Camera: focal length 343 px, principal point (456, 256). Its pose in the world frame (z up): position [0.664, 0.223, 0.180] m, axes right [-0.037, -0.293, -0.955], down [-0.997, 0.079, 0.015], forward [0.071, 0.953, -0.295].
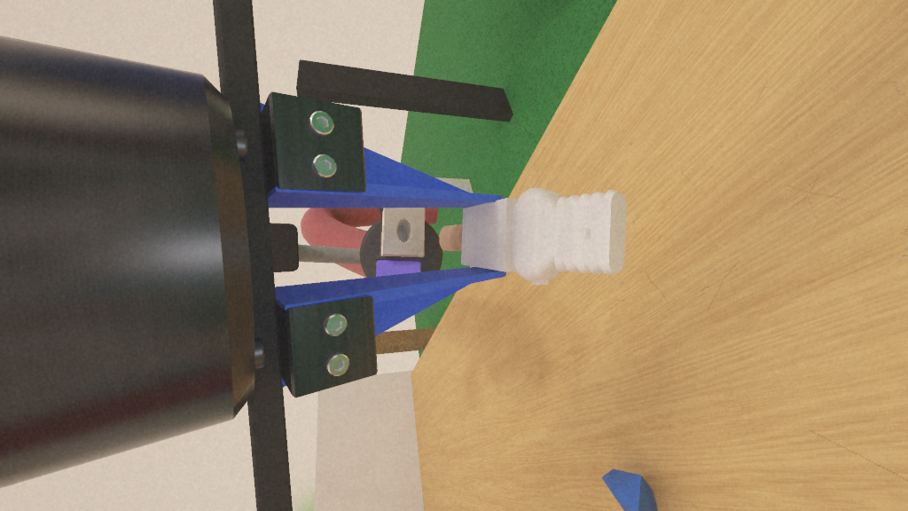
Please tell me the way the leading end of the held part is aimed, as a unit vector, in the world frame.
[0.10, 0.94, 0.32]

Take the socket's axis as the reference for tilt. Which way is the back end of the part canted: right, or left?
It's canted right.

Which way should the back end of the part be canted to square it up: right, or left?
It should be canted left.

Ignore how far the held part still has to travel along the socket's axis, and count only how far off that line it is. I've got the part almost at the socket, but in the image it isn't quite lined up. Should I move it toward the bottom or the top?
top

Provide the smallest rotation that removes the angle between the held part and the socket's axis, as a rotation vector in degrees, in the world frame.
[-21, 0, 6]

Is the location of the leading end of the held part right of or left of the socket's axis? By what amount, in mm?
11.7 mm right

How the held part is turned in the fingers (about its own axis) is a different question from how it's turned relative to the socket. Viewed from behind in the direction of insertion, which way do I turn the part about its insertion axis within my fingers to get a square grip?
Anticlockwise

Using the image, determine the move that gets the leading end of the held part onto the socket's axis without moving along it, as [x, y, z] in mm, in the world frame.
[8.2, 0.4, 11.4]

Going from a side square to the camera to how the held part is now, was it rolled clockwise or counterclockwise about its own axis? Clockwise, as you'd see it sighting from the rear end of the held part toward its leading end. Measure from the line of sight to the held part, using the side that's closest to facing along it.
clockwise

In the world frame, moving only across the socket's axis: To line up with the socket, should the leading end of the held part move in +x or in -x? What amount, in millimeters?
8.2 mm +x

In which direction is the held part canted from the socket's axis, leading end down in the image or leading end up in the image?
up

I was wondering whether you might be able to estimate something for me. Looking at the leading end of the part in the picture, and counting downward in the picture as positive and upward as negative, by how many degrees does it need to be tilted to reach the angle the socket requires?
+5°

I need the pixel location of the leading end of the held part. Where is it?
(444, 238)

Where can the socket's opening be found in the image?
(404, 230)

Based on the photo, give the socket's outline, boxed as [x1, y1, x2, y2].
[397, 219, 411, 241]

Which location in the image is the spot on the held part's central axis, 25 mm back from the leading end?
(487, 236)

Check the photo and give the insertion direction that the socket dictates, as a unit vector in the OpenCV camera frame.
[-0.26, 0.08, 0.96]

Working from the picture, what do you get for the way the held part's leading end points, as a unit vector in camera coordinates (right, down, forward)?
[-0.59, -0.02, 0.81]

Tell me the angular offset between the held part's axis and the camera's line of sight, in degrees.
34

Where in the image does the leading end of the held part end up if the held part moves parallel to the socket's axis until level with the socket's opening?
(428, 247)

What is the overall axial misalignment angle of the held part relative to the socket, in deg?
22
